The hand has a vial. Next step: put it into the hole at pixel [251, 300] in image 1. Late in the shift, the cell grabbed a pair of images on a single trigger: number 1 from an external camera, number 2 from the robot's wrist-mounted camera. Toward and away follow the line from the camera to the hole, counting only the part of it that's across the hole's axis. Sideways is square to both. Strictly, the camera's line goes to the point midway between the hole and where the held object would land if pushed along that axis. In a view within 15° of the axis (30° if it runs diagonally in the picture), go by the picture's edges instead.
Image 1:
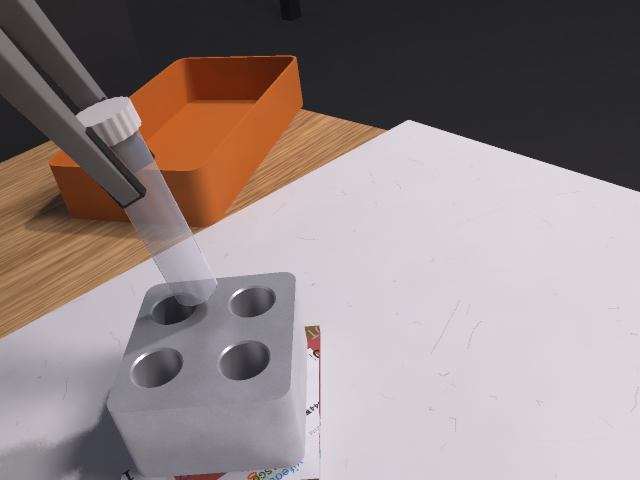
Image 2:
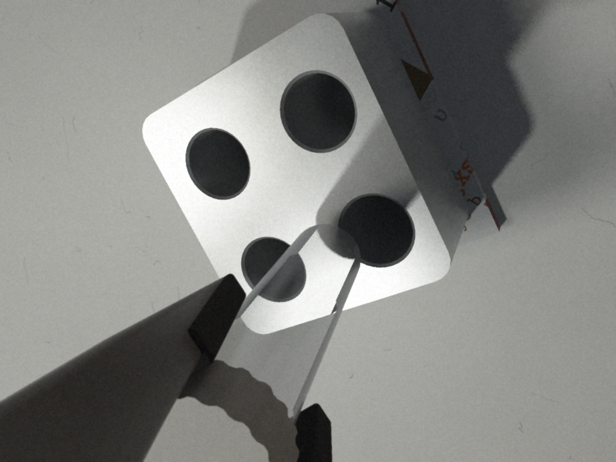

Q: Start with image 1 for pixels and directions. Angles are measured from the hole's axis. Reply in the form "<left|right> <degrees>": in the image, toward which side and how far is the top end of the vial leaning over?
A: left 10
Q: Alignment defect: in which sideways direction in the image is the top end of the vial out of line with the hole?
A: Left
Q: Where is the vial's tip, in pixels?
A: [197, 292]
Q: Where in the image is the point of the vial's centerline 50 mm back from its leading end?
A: [151, 208]
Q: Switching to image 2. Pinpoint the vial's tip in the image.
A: [326, 256]
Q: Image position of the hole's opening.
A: [273, 270]
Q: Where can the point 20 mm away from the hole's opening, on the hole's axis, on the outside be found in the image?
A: [245, 297]
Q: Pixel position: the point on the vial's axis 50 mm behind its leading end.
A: [281, 330]
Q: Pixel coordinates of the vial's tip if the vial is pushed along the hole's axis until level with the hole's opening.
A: [335, 246]
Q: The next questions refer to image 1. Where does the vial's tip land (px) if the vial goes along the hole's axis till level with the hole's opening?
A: [202, 305]
